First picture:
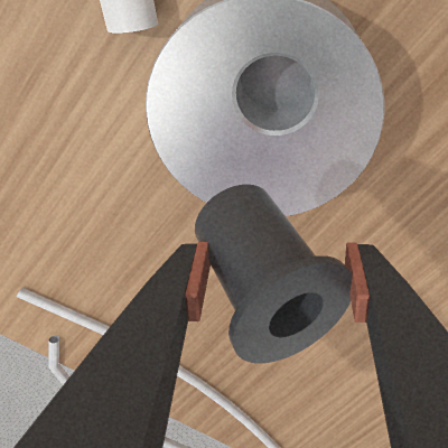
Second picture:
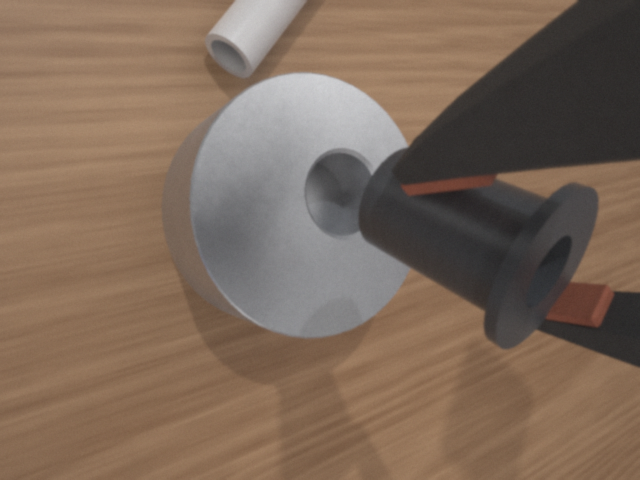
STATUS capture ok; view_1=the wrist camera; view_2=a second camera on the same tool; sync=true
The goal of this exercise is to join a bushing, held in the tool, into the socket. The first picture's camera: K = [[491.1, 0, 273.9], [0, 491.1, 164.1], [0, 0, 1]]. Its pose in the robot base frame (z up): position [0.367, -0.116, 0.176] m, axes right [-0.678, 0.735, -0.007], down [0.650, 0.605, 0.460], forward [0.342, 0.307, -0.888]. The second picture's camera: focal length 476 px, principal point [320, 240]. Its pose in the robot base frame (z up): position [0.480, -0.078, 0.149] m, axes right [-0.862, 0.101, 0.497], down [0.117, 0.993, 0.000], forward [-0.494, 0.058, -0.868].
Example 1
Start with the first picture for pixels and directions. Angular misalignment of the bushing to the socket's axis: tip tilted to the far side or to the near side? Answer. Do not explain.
near side

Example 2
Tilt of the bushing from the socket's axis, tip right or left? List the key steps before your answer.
Tip at [234, 218]
30 mm back along its center line: [295, 313]
If it were straight, that would be at [221, 309]
The difference has a component of 74.6 px right
At about 5.25 px/mm, that's 74.6 / 5.25 = 14.2 mm
Its tail end leans asin(14.2 / 30) = 28° that way, so its tip points left
=> left

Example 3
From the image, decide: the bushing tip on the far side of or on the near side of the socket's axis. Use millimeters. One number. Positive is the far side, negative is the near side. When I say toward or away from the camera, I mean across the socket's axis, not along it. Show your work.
The first picture: tip at [234, 218], socket at [275, 95]
The second picture: tip at [396, 198], socket at [345, 194]
Let g be the gap along the axis, d the offset away from the first picture's camera, and s the offset to the right in the first picture
s ≈ -8.0 mm
In the first picture it looks 29.3 mm out along the axis: 0.33 g + 0.94 d + 0.08 s = 29.3
In the second picture it looks 9.4 mm out along the axis: 0.55 g - 0.69 d + 0.47 s = 9.4
Solving: g = 44.4 mm, d = 16.3 mm
=> +16.3
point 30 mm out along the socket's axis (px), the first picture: [274, 136]
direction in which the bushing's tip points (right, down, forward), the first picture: [-0.45, -0.54, 0.71]
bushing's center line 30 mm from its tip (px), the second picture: [546, 270]
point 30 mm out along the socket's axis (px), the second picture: [414, 183]
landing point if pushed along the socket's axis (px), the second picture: [291, 210]
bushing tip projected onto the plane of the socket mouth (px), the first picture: [245, 141]
